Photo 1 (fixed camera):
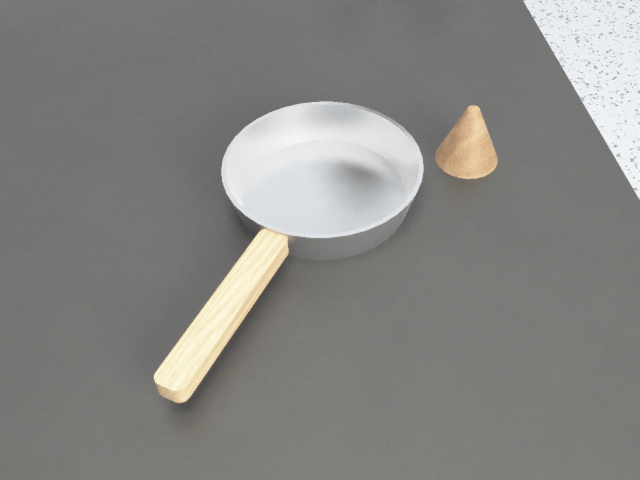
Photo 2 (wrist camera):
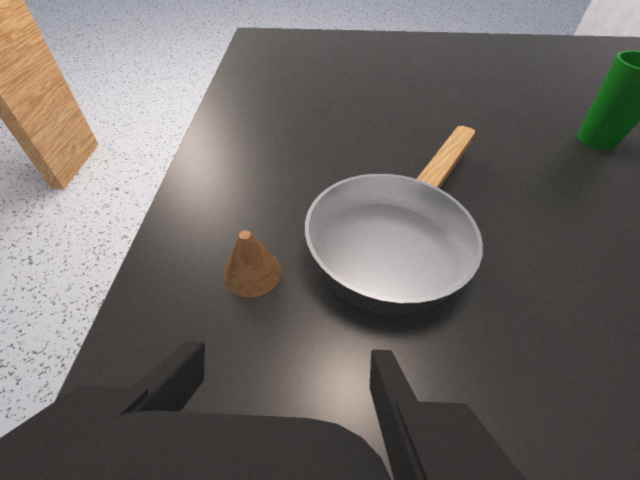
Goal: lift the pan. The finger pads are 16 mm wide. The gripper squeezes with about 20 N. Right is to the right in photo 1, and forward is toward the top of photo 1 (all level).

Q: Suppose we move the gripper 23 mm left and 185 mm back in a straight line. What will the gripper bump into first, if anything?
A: Nothing
